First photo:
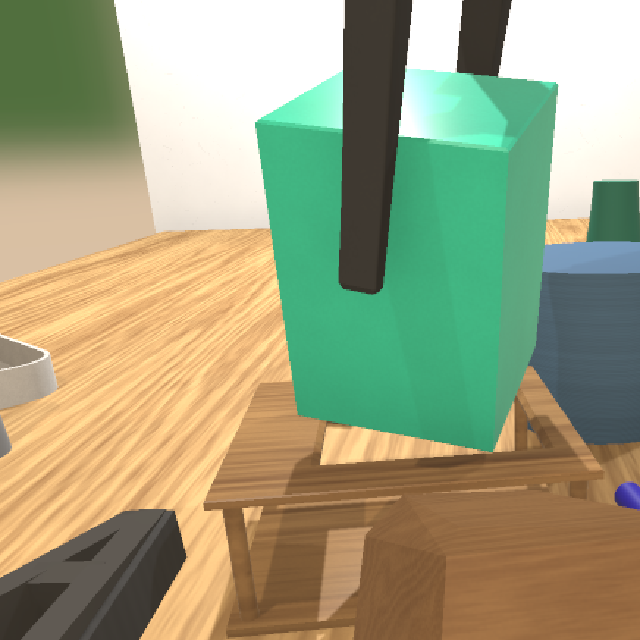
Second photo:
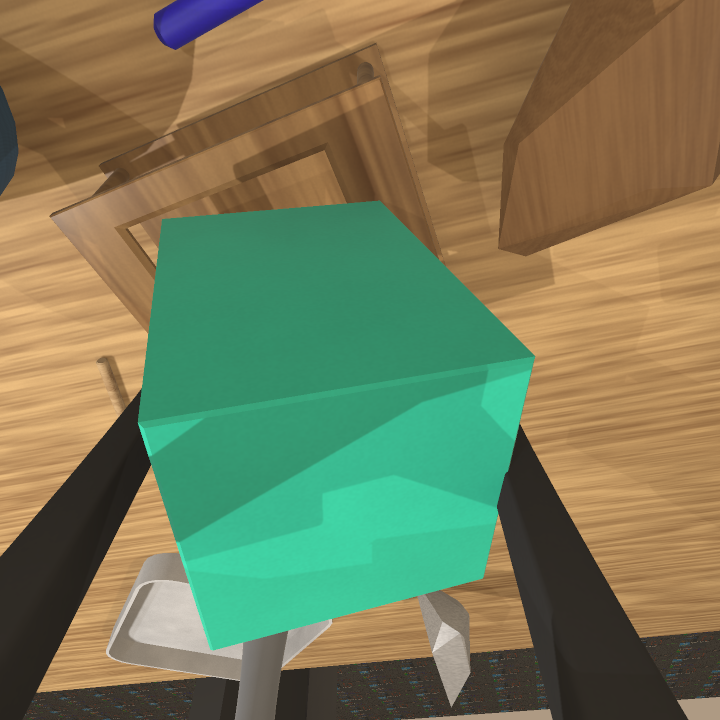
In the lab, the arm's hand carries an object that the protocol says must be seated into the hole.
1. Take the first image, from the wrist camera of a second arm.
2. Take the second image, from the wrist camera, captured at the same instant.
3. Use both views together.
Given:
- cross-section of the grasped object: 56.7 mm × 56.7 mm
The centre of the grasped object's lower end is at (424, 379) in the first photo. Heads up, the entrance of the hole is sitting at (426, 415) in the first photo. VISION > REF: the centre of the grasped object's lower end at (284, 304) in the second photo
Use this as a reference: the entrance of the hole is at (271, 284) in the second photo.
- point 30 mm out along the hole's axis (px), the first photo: (421, 322)
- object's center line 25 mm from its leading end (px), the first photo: (423, 306)
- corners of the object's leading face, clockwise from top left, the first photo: (371, 322), (533, 348), (491, 452), (300, 416)
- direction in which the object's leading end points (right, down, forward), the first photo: [-0.03, 0.78, 0.62]
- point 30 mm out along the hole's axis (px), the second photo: (258, 345)
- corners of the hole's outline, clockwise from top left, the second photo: (123, 230), (324, 151), (399, 329), (234, 378)
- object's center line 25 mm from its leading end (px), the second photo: (299, 349)
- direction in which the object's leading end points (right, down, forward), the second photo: [-0.27, -0.54, 0.80]
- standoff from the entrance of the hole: 13.7 mm
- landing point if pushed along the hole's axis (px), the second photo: (289, 278)
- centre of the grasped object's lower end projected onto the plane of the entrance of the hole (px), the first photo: (427, 422)
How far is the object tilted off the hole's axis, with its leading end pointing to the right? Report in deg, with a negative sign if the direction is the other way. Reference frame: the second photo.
-13
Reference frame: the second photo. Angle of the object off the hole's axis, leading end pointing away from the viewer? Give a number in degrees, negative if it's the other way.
11
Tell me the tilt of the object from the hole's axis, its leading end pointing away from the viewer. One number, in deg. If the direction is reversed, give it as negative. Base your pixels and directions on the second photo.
11
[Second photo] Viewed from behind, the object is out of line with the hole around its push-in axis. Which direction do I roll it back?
Counterclockwise
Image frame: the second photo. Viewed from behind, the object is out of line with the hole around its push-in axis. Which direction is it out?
Clockwise
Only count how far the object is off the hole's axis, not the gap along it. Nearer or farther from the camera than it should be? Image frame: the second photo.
nearer
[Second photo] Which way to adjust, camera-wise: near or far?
Far.
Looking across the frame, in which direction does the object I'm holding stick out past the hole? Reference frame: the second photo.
To the right.
